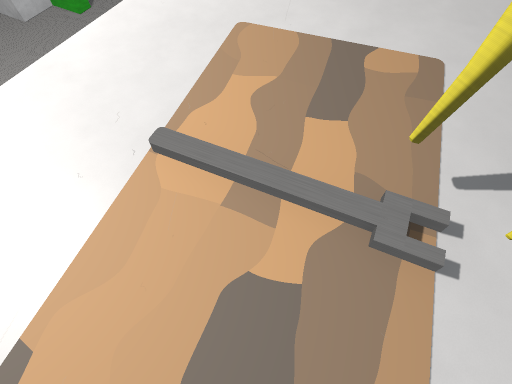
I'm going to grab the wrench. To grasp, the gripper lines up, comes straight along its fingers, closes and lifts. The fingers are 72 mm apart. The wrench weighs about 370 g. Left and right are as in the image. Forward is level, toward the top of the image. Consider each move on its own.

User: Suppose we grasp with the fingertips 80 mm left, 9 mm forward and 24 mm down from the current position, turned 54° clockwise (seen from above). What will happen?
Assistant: It's held firmly, and lifts cleanly.

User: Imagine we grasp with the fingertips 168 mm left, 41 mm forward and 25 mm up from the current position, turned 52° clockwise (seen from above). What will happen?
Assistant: The fingers miss it, and close on air.

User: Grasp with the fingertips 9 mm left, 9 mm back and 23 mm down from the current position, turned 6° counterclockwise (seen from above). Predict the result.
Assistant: It slips out of the fingers as they lift.

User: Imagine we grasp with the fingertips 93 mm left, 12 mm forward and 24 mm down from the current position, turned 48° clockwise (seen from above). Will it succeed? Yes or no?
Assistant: Yes

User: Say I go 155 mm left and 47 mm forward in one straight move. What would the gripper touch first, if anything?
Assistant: Nothing

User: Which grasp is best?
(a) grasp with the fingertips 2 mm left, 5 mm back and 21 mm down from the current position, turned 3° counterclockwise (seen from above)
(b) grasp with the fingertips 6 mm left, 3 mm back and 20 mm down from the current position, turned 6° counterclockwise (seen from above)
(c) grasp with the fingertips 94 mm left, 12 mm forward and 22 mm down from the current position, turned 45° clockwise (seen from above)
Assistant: (c)

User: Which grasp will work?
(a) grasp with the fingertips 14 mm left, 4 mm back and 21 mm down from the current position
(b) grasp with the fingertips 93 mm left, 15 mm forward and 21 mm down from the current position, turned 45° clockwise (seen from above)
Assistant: (b)

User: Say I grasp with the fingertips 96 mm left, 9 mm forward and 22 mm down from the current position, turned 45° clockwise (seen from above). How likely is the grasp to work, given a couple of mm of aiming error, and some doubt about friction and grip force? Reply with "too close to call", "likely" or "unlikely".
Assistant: likely

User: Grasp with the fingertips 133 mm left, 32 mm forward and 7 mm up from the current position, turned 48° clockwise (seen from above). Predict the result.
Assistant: The fingers miss it, and close on air.

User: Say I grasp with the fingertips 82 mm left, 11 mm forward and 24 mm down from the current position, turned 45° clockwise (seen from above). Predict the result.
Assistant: It's held firmly, and lifts cleanly.
